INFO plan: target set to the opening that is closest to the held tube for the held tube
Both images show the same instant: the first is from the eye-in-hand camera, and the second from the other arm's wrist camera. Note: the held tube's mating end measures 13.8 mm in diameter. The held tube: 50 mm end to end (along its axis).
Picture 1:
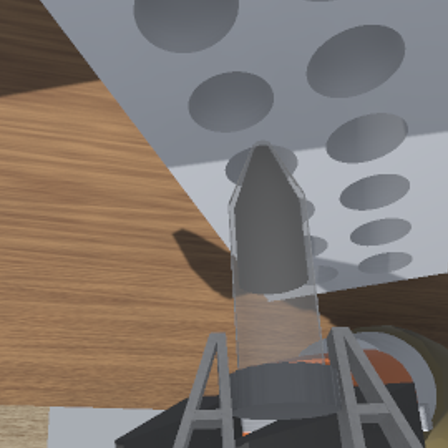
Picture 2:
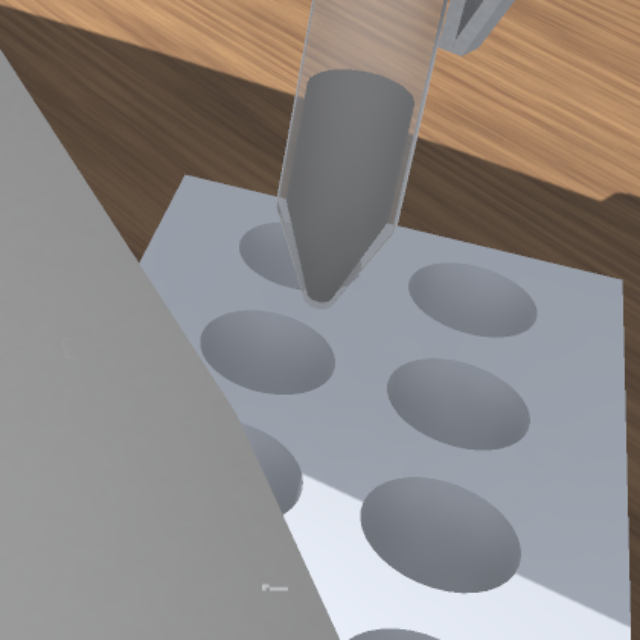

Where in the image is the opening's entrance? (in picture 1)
[230, 104]
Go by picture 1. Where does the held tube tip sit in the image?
[261, 146]
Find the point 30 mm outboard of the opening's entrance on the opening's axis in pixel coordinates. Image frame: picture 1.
[239, 241]
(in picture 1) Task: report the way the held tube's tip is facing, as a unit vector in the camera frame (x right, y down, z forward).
[-0.01, -0.94, 0.33]
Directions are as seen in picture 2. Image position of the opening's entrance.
[267, 350]
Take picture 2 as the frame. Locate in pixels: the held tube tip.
[318, 300]
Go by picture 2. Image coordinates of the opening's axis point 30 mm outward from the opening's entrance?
[306, 140]
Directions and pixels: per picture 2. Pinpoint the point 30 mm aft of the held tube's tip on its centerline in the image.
[363, 76]
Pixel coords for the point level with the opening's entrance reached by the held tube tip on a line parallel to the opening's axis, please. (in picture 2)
[304, 369]
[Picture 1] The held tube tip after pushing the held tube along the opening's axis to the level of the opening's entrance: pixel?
[257, 102]
